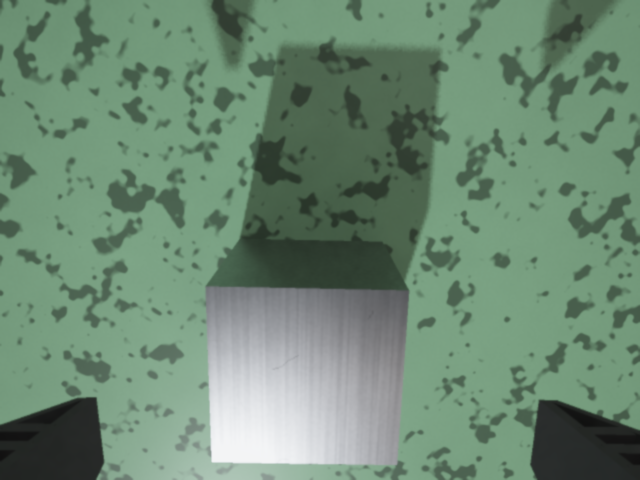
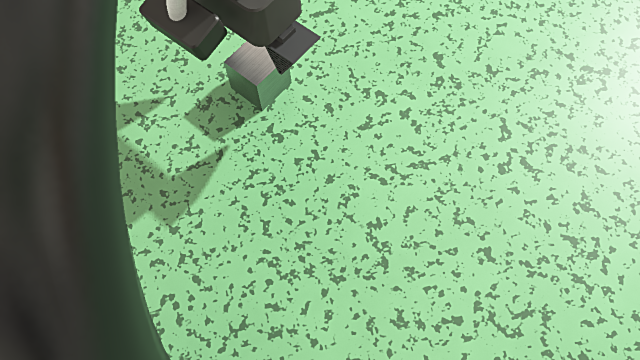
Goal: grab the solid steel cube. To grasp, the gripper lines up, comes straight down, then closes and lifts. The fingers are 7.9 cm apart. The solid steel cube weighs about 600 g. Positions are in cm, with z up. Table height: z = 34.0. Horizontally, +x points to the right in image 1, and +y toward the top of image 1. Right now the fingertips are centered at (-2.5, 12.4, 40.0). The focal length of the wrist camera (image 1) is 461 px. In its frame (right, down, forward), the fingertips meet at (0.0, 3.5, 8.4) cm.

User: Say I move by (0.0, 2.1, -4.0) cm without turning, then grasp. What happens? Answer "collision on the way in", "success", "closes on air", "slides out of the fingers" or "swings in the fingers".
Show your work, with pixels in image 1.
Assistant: Open fingertips: (164, 259) and (473, 261)
Their height above the table: 2.0 cm
Way in: clear.
The fingers overlap it by 2.2 cm from their tips.
Width at the pads: 4.2 cm
Once gripped, the pads press on it head-on.
Weight: about 600 g
Center of mass: (308, 337), 2.0 cm horizontally from the middle of where it's gripped
The pads can hold that.
Answer: success
